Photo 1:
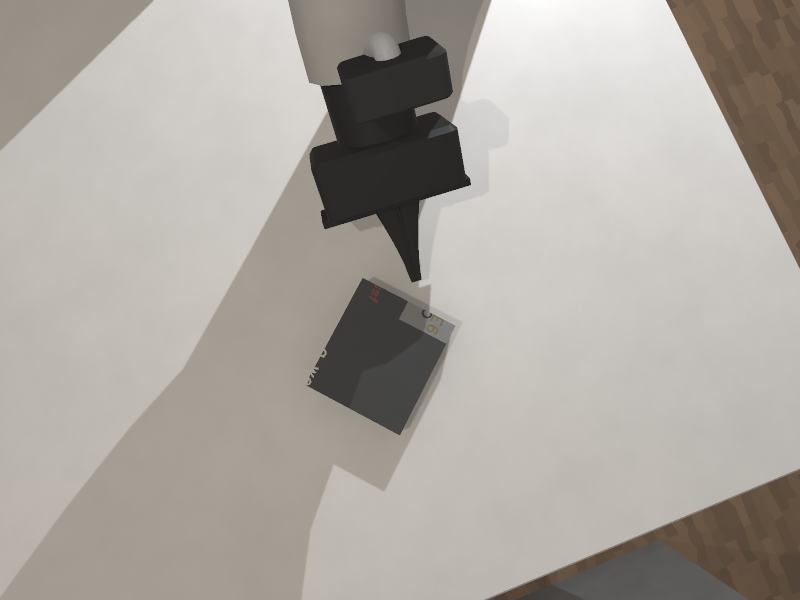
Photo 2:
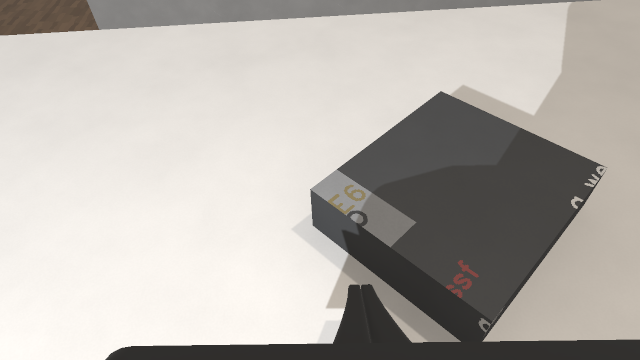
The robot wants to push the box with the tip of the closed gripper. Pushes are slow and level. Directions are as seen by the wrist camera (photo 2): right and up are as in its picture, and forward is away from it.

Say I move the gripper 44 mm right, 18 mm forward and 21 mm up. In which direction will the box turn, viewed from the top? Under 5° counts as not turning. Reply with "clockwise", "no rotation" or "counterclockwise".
counterclockwise
